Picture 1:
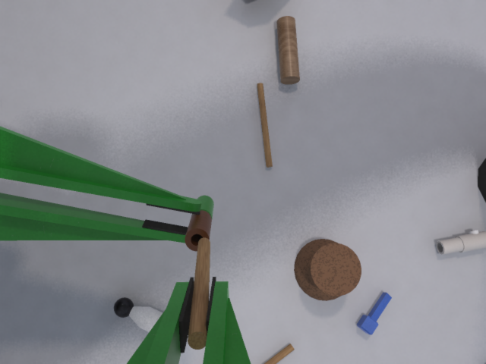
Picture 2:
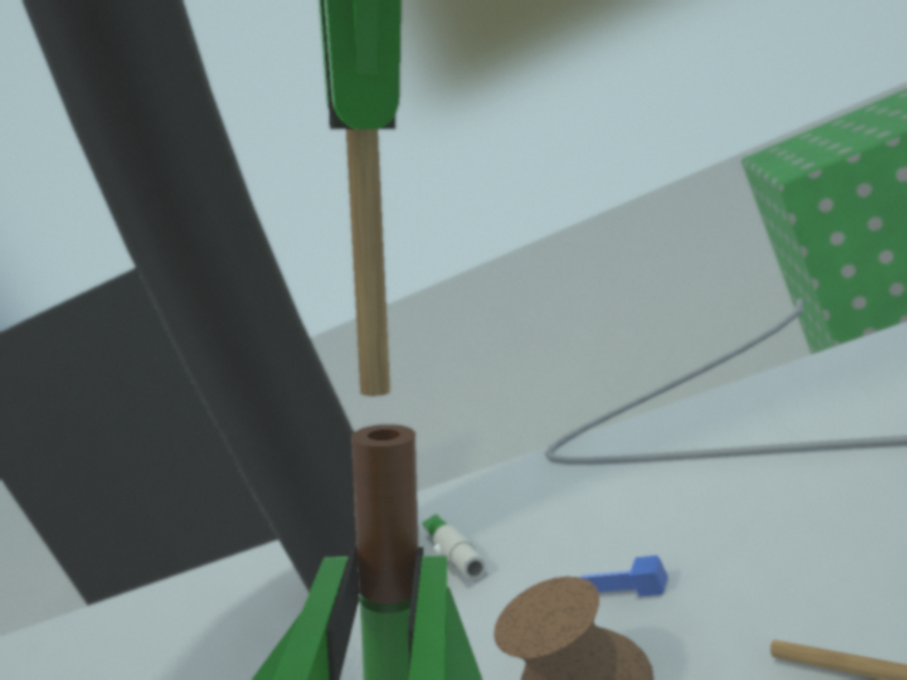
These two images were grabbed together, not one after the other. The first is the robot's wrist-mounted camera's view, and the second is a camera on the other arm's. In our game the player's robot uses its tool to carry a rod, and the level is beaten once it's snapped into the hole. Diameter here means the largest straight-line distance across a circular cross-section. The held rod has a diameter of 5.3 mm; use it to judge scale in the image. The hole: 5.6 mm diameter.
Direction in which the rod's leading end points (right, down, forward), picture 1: [-0.07, -0.21, 0.98]
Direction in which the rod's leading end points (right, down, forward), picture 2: [0.03, 0.98, 0.20]

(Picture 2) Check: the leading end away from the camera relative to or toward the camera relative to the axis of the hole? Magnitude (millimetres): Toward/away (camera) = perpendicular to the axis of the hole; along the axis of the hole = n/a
Away, 3.5 mm

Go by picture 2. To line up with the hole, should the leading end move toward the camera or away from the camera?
Toward
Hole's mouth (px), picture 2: (383, 434)

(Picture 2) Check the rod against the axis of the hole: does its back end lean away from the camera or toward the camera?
Away
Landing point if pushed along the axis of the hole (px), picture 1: (205, 238)
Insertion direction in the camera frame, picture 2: [0.02, 0.97, 0.23]
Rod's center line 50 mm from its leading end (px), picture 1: (200, 299)
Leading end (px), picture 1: (204, 243)
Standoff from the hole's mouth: 6.6 mm
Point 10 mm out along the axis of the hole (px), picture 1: (195, 248)
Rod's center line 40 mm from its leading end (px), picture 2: (363, 154)
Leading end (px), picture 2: (375, 392)
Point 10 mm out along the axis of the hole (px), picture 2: (381, 378)
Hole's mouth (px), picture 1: (197, 239)
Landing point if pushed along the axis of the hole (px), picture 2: (376, 428)
